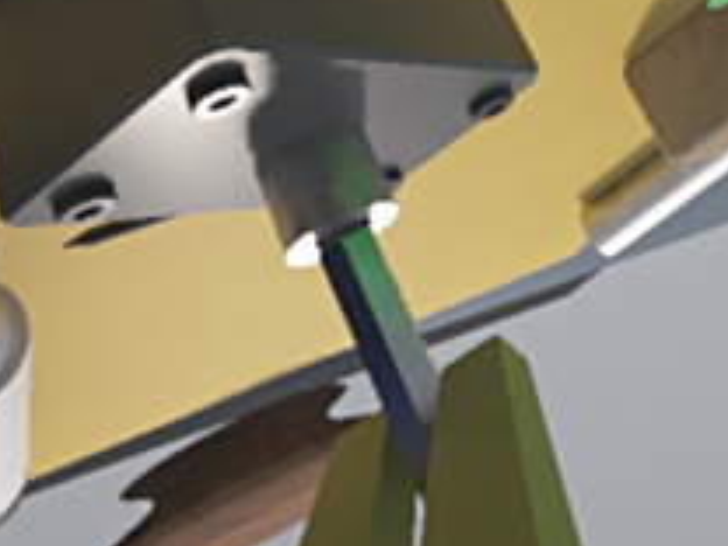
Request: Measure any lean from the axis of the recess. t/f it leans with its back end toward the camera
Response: false
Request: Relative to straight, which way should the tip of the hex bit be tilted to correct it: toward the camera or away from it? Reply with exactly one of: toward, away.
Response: away
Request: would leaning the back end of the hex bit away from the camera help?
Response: no
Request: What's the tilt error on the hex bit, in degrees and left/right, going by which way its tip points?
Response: 2° left
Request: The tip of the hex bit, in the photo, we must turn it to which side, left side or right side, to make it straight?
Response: right
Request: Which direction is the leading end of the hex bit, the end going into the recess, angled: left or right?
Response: left
